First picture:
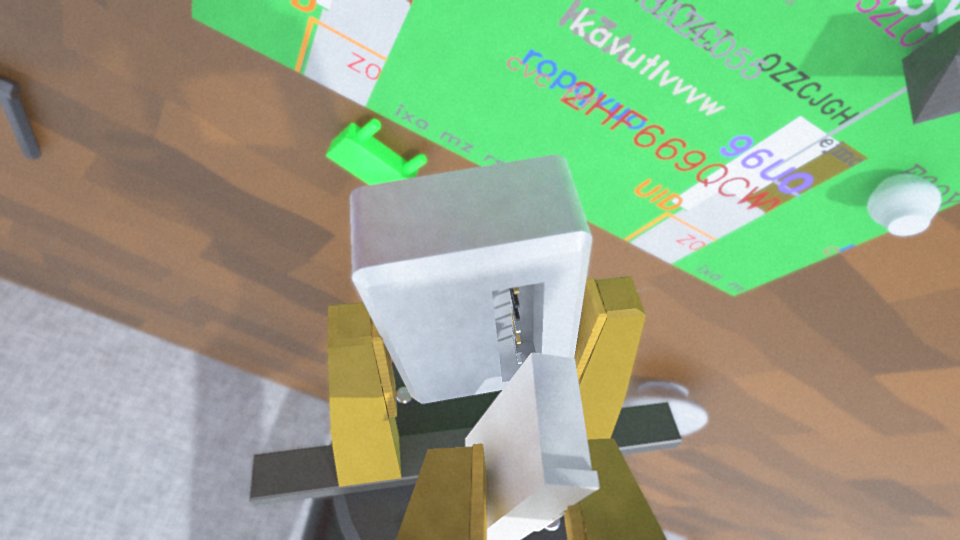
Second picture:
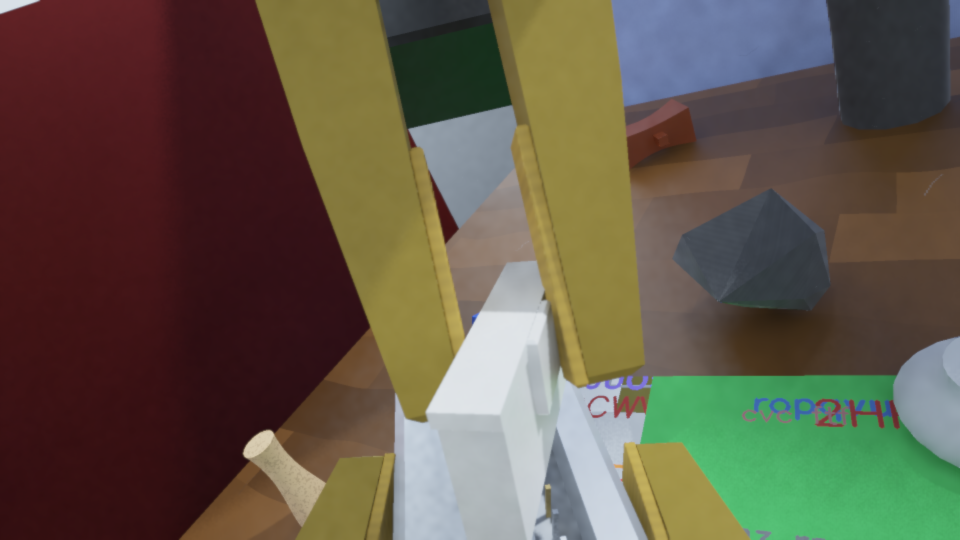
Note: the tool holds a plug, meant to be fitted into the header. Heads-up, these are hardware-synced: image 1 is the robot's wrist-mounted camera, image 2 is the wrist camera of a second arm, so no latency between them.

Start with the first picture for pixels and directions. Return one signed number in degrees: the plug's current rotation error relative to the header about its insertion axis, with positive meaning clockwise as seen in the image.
22.4
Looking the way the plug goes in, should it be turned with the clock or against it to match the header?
Against it
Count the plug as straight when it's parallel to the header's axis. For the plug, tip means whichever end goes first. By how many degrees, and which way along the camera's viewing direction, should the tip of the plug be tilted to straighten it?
4.8° toward the camera
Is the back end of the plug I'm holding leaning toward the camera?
Yes.
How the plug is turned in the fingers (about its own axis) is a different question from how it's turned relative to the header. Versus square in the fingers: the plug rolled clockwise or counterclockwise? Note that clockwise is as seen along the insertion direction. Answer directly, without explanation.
clockwise
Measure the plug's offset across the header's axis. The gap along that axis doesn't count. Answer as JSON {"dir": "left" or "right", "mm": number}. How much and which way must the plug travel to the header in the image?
{"dir": "right", "mm": 3}
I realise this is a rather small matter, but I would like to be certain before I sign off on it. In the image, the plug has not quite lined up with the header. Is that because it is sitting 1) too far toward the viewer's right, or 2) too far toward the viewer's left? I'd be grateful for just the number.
2
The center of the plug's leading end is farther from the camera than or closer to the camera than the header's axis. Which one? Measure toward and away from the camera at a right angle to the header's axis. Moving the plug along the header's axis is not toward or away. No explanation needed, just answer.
farther
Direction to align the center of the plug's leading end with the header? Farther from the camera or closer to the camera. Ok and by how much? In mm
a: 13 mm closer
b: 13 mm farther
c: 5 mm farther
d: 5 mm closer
d
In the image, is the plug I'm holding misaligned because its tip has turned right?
Yes
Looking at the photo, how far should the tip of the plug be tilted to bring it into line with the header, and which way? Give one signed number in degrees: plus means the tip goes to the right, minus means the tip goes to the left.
-6.4°
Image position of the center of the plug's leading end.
(513, 401)
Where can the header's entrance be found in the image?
(520, 339)
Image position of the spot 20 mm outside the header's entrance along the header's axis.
(546, 463)
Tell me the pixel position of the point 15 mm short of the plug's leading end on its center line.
(520, 497)
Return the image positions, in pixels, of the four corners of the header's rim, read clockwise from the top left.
(491, 291), (544, 282), (541, 375), (502, 382)
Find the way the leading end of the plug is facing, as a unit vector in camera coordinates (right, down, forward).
[-0.03, -0.79, 0.62]
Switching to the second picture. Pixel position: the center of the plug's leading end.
(527, 442)
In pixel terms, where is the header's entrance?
(541, 456)
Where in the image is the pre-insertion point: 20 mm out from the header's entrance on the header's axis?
(539, 342)
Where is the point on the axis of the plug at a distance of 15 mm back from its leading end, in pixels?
(509, 344)
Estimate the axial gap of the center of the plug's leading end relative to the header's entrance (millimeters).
8 mm
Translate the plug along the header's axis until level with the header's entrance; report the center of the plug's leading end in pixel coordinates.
(529, 487)
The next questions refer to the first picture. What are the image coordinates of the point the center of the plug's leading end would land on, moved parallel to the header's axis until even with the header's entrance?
(504, 356)
